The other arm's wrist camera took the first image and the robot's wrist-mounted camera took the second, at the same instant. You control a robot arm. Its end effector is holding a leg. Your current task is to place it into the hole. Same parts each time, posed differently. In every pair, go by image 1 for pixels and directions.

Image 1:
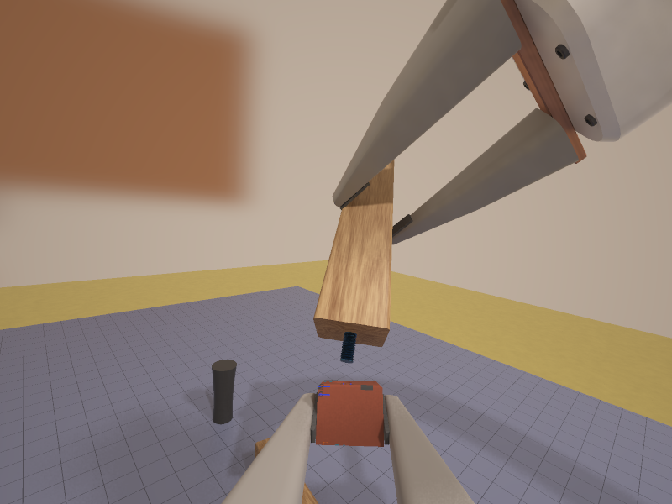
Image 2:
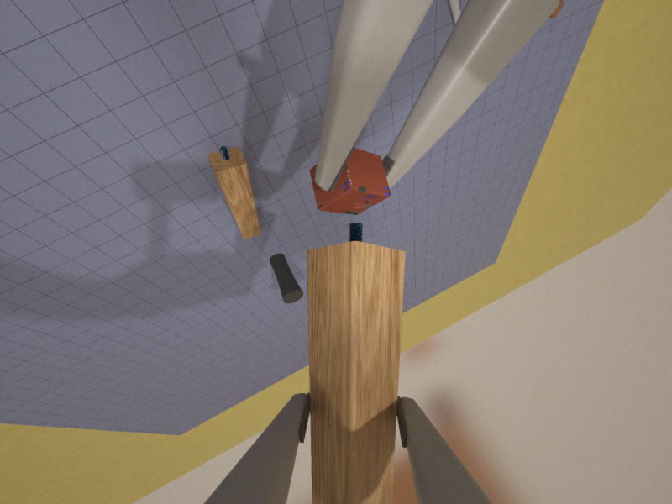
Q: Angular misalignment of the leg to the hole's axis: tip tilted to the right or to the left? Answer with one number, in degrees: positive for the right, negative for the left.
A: -7.8
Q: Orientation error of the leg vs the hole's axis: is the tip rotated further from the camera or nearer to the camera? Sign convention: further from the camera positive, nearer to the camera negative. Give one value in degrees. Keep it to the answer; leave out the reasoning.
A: -11.6
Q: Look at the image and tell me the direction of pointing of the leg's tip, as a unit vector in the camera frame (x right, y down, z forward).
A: [-0.16, 0.86, -0.49]
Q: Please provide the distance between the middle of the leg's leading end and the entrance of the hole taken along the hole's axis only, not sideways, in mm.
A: 7.9 mm

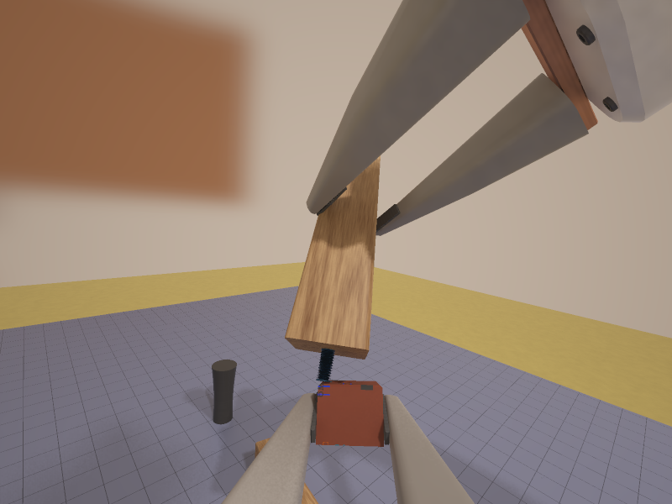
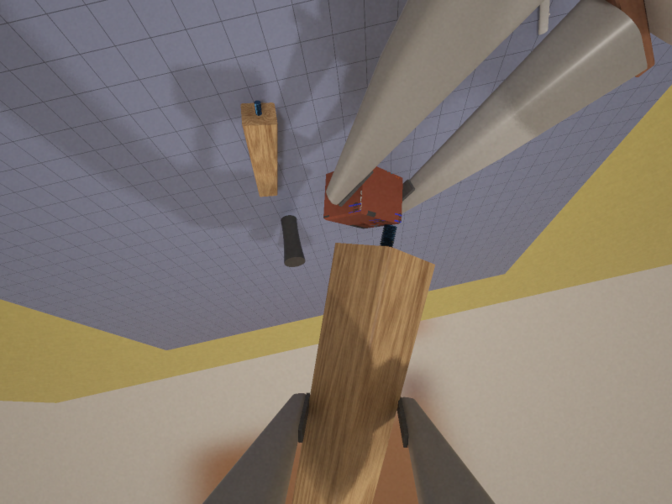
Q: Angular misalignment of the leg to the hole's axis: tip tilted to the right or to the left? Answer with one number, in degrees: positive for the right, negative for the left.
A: -7.6
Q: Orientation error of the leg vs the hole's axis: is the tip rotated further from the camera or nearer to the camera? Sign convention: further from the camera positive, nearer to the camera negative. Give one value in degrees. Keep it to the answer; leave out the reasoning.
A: -6.4
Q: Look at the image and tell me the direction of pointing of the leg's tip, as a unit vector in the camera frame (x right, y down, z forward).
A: [-0.15, 0.90, -0.42]
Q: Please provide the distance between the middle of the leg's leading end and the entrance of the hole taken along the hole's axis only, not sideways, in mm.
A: 0.6 mm

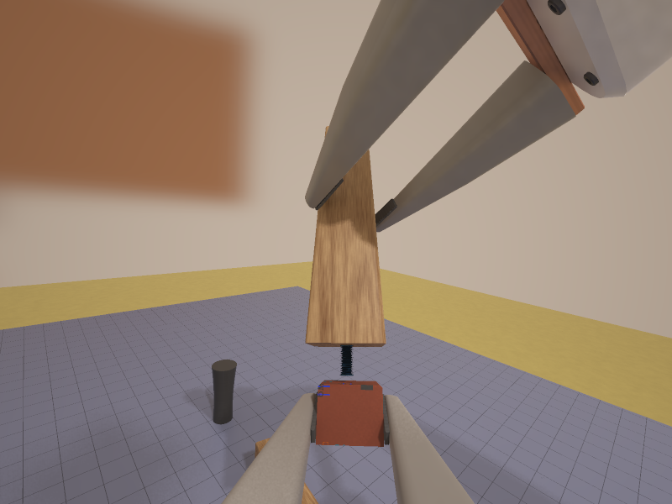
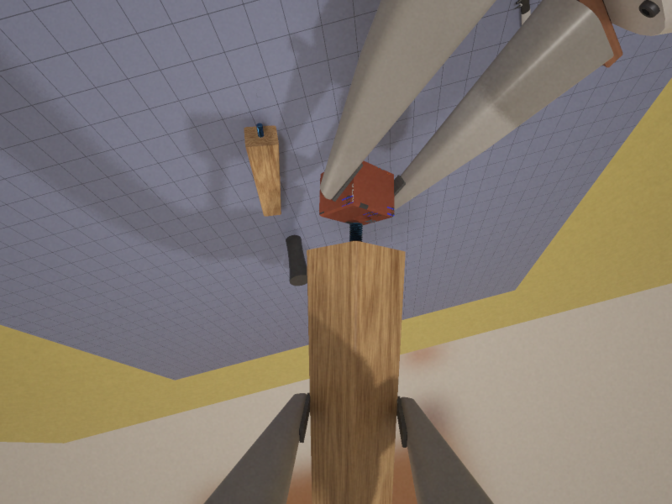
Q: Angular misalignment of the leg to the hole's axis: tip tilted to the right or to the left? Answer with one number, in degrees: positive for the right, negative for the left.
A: 0.6
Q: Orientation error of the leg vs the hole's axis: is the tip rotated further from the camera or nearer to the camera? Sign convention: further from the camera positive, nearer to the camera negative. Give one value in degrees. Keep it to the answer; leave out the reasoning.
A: -1.1
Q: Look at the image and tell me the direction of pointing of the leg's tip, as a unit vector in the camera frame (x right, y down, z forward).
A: [-0.01, 0.94, -0.33]
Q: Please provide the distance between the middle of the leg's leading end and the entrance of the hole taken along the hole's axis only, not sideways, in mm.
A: 2.5 mm

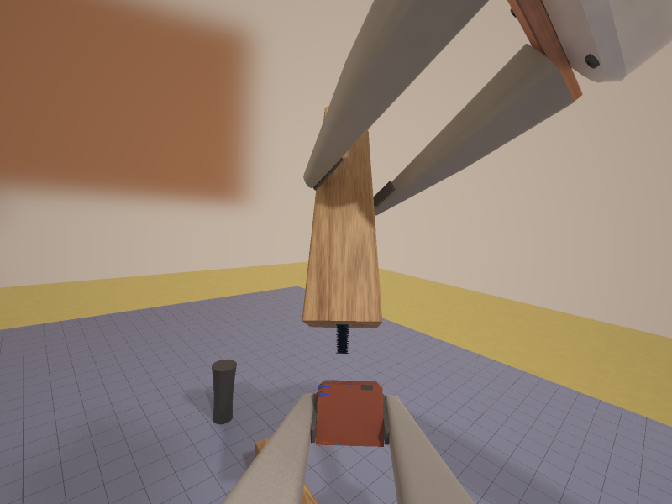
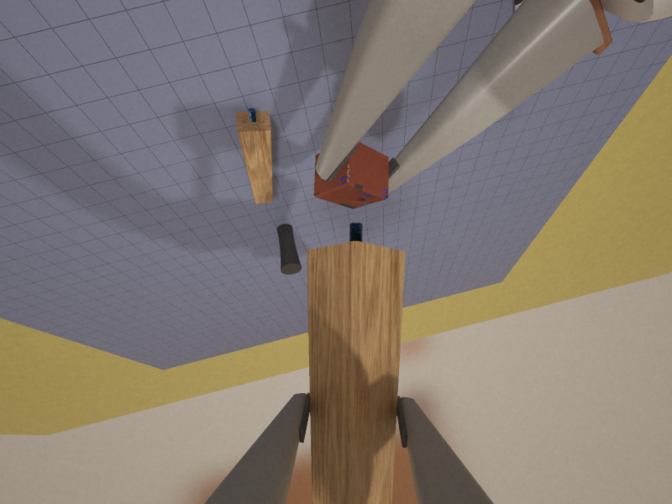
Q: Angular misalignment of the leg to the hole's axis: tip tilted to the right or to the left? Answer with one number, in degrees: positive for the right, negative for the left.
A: 0.0
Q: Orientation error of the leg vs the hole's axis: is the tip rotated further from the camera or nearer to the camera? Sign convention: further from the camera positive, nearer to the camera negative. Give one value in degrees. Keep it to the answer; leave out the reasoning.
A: 0.0
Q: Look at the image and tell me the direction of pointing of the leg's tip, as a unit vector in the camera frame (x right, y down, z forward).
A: [-0.02, 0.95, -0.32]
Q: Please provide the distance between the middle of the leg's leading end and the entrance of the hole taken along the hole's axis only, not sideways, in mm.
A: 10.8 mm
